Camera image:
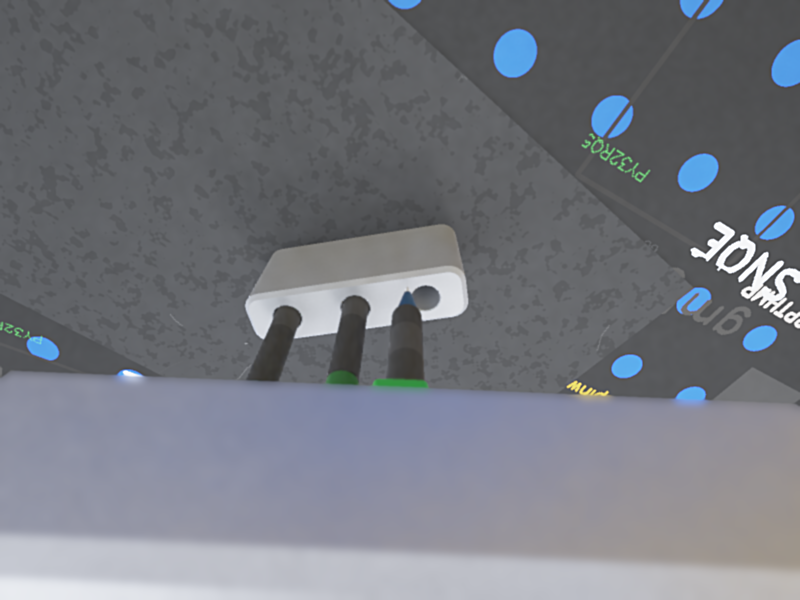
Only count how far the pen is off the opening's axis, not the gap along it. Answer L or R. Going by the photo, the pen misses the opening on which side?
L
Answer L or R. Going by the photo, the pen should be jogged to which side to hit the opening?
R
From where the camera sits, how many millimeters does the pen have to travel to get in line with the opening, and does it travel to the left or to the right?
7.0 mm, to the right
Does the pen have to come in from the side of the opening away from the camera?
No
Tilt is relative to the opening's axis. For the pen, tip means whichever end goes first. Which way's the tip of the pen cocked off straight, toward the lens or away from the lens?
Away
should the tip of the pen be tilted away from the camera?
no
